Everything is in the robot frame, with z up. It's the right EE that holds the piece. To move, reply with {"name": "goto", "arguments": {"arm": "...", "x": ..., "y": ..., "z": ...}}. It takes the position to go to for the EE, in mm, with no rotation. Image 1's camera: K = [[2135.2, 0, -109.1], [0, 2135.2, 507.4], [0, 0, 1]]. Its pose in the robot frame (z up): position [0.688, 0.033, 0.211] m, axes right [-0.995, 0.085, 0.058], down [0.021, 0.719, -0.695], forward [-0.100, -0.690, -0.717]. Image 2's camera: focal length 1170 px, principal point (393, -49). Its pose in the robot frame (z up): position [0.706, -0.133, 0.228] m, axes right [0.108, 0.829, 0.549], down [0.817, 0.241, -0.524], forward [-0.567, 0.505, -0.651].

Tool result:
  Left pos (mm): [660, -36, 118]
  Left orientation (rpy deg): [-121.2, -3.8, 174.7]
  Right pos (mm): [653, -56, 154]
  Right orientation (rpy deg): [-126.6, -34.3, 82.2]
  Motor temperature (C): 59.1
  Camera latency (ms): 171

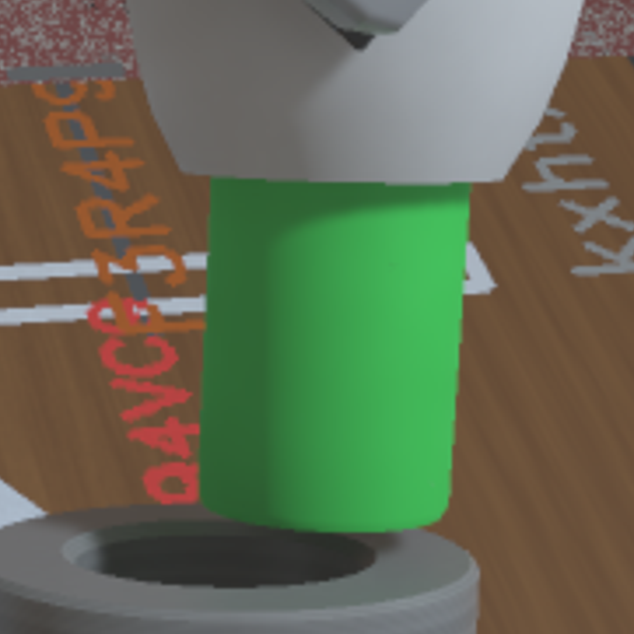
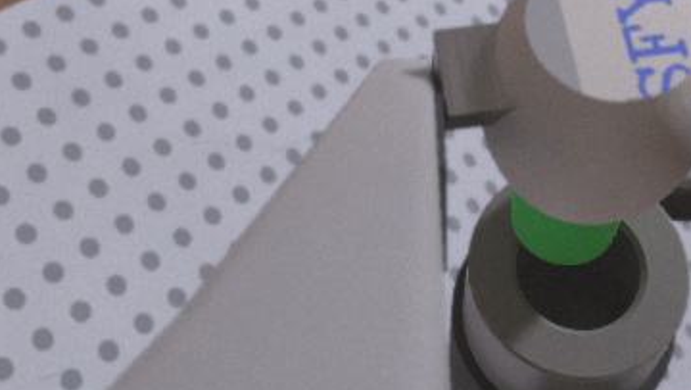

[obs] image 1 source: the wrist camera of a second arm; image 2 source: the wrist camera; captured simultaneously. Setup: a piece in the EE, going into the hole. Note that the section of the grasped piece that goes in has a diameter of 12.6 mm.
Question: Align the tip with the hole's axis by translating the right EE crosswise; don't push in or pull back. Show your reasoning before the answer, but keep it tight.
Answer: Now at [653, -56, 154]
Move by [6, 1, 0]
x: 653 + 6 = 659
y: -56 + 1 = -55
z: 154 + 0 = 154
So: {"name": "goto", "arguments": {"arm": "right", "x": 659, "y": -55, "z": 154}}
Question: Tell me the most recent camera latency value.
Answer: 171 ms
